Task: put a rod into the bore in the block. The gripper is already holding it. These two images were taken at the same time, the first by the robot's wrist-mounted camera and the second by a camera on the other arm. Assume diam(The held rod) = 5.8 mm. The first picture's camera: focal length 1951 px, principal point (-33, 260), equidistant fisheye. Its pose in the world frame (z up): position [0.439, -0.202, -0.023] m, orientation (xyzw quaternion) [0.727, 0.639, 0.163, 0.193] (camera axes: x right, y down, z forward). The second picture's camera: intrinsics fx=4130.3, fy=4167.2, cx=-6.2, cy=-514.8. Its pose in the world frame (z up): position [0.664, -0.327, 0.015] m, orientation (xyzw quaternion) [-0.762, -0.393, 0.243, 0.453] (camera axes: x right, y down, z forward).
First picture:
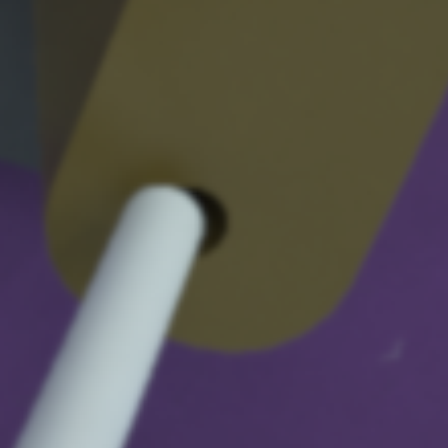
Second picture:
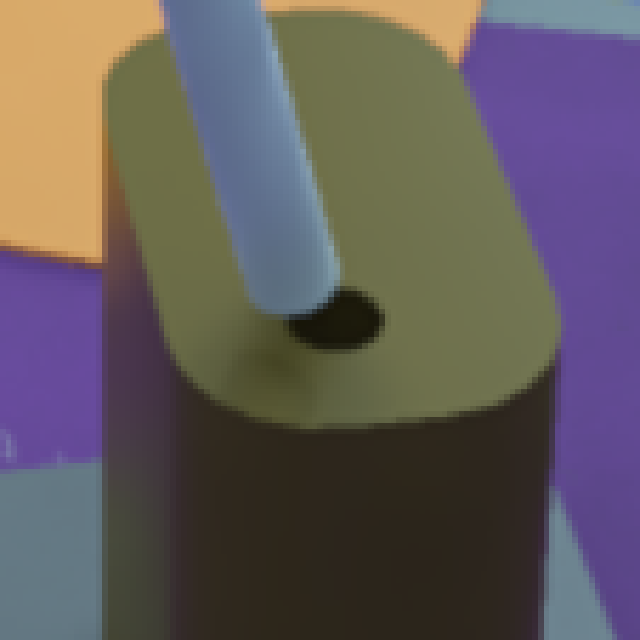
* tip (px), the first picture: (162, 222)
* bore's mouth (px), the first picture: (187, 223)
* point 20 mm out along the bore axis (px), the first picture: (213, 366)
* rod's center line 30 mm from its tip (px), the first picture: (71, 443)
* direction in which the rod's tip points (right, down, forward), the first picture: [0.27, -0.46, 0.85]
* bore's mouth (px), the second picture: (334, 318)
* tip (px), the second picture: (293, 280)
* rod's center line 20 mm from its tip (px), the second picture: (222, 43)
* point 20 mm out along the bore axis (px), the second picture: (342, 52)
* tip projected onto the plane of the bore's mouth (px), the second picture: (292, 315)
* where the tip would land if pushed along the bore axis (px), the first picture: (160, 205)

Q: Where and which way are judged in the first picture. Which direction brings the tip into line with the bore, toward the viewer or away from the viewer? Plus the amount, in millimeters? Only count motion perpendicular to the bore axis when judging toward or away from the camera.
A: away, 2 mm

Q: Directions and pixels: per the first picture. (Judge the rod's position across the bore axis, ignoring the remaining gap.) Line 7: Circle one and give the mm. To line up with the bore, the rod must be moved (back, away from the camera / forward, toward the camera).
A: Back, away from the camera, 2 mm

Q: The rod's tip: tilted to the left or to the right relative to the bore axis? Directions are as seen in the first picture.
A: right

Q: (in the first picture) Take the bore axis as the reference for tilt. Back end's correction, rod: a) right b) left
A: a

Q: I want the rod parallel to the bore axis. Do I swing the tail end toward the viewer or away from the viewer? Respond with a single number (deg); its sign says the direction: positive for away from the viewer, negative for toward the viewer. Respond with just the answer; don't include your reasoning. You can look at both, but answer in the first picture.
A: +4

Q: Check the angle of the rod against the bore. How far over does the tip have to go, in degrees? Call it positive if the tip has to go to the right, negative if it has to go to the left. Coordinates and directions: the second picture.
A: -13°

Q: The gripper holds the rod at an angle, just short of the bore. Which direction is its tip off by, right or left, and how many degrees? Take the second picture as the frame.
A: Right, 13 degrees
